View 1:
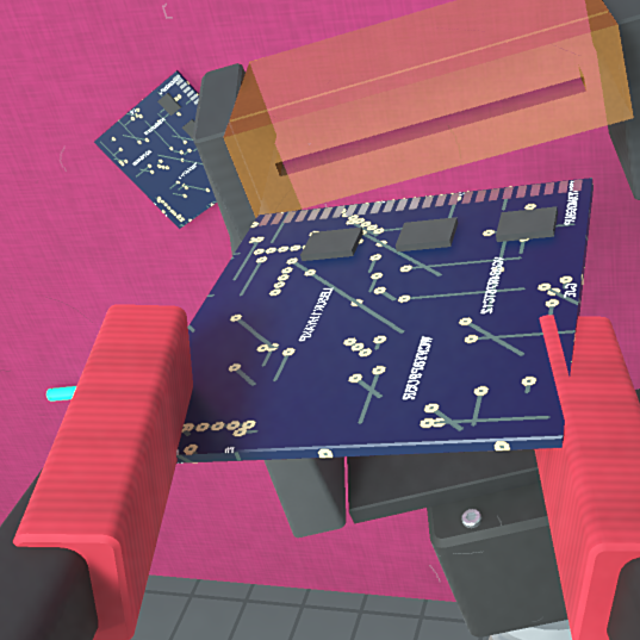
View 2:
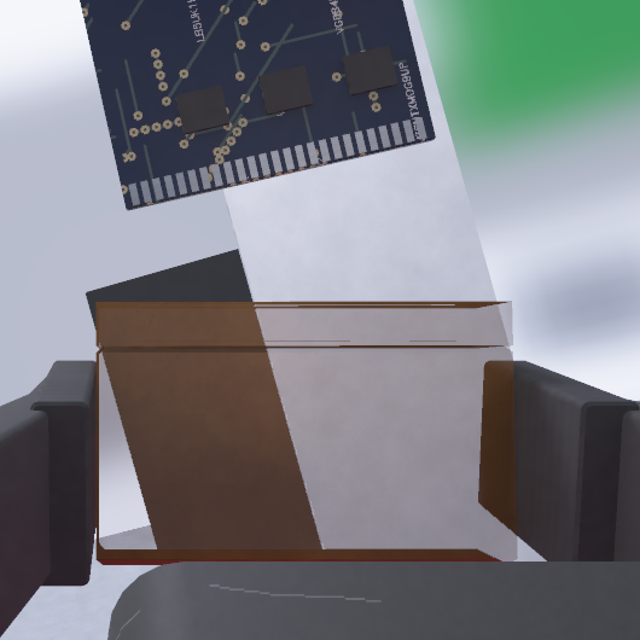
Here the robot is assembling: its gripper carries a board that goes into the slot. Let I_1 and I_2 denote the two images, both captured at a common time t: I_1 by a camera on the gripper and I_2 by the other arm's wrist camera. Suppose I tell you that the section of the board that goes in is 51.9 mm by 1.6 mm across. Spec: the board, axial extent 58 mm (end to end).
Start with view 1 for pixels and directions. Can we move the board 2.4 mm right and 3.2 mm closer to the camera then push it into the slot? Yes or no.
No. Swing the board's tail end 12° right and 2° closer to the camera, pivoting on its leading end. Twist it 4° counterclockwise, as seen from its tail end. Then make that move, and guide it straight in.
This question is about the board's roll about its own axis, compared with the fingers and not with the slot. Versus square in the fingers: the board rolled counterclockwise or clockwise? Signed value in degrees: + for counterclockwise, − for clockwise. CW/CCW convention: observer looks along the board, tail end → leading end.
15
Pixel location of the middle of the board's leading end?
(419, 201)
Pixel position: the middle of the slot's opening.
(428, 127)
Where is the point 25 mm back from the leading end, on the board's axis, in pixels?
(384, 289)
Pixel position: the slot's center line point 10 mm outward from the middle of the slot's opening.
(430, 151)
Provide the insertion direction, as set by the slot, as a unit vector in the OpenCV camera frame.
[-0.02, -0.57, 0.82]
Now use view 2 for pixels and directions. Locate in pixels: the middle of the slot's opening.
(295, 305)
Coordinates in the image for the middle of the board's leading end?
(279, 175)
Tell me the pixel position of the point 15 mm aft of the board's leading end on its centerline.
(259, 88)
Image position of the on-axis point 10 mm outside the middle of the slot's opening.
(295, 245)
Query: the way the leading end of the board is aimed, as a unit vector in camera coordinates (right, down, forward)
[0.22, 0.97, -0.05]
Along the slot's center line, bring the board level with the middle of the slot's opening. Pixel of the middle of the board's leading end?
(280, 304)
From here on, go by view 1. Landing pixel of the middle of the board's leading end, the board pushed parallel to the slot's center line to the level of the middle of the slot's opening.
(415, 147)
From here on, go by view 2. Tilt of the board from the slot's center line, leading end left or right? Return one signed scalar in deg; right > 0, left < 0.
12
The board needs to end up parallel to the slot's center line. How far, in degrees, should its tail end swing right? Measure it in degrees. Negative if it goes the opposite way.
12
